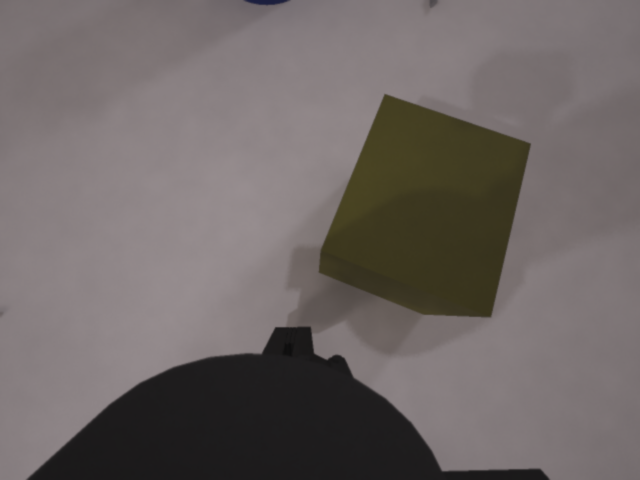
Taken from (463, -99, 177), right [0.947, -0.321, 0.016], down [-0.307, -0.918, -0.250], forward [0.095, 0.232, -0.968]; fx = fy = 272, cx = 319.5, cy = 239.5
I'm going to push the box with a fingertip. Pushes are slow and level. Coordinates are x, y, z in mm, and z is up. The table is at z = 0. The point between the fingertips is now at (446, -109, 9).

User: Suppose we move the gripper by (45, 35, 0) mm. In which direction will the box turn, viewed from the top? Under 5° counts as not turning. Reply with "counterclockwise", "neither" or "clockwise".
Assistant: clockwise

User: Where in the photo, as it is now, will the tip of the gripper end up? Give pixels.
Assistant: (344, 254)

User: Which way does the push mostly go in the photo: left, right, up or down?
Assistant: up
